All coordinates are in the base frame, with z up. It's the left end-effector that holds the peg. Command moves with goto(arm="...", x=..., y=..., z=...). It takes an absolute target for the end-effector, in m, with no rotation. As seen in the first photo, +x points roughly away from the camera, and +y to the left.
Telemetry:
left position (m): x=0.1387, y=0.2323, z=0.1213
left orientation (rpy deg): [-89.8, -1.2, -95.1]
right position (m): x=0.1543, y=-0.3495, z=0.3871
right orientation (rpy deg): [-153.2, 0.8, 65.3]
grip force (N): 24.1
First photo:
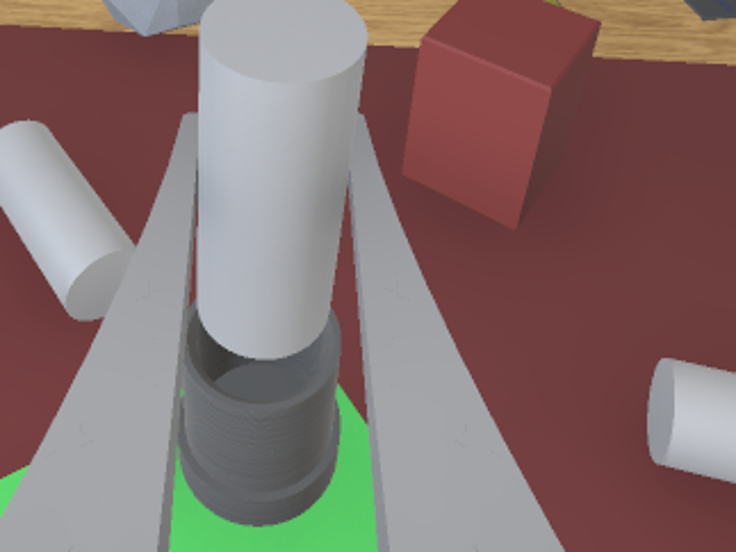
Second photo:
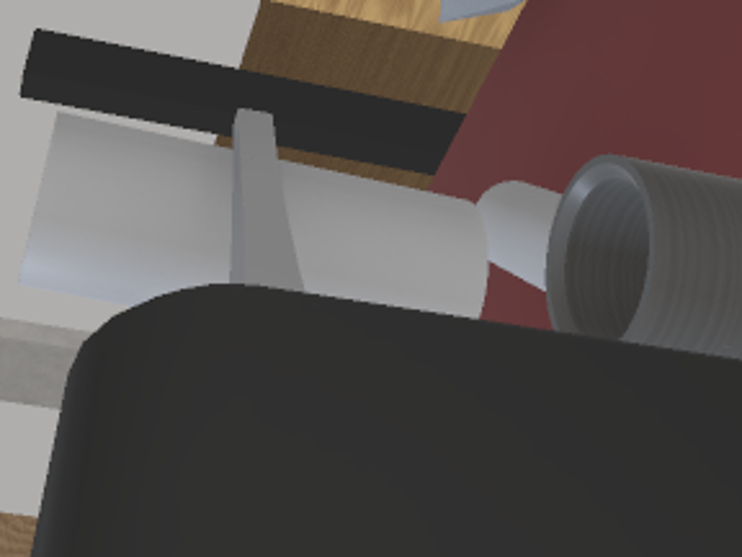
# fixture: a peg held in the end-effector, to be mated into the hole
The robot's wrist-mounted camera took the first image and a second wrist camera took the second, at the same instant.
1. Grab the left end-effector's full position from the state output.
x=0.1387, y=0.2323, z=0.1213
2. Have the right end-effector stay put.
goto(arm="right", x=0.1543, y=-0.3495, z=0.3871)
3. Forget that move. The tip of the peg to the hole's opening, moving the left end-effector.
goto(arm="left", x=0.1506, y=0.2316, z=0.0927)
